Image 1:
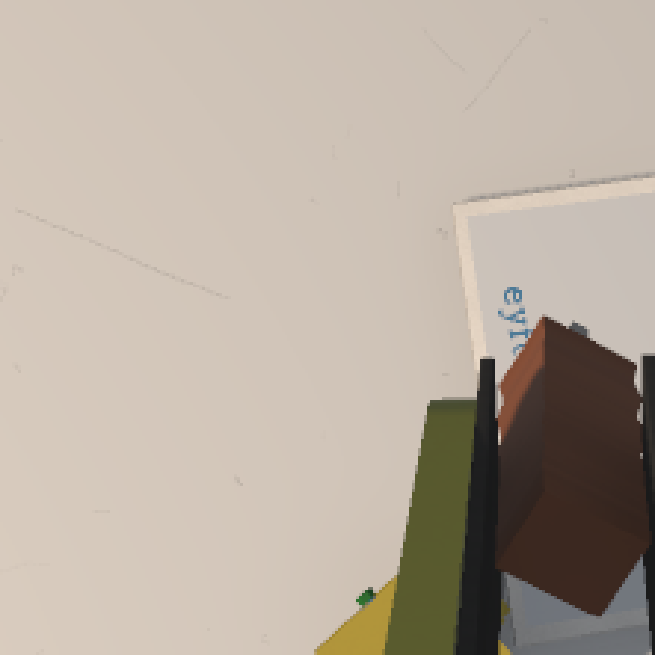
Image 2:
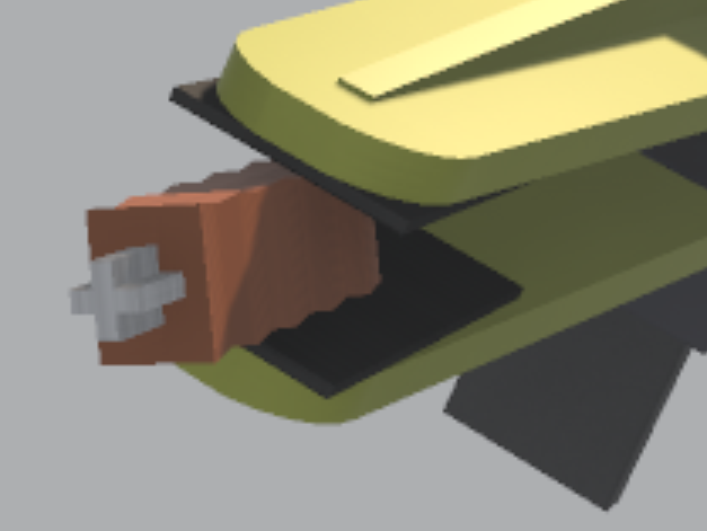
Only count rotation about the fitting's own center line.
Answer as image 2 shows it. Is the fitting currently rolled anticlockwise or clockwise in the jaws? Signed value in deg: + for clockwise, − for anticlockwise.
-31.5
